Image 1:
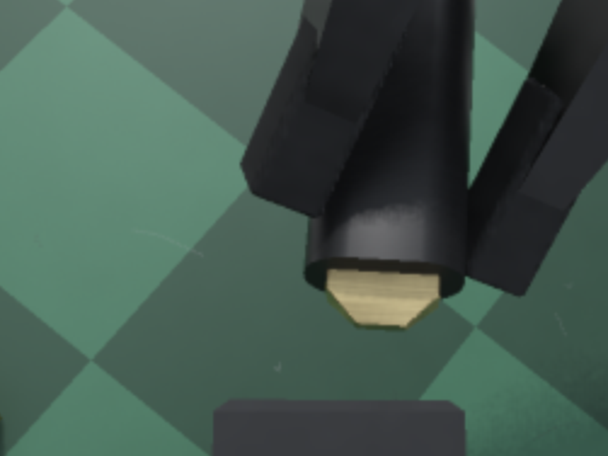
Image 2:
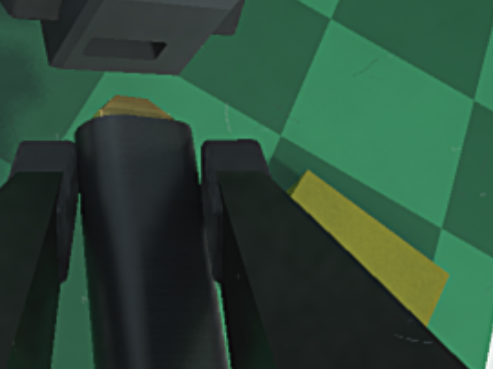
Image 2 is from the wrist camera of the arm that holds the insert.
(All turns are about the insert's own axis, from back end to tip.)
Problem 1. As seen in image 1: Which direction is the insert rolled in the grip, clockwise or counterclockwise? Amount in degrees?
counterclockwise, 27°

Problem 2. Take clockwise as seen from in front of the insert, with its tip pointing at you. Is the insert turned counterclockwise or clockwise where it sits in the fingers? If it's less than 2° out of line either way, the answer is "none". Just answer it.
counterclockwise
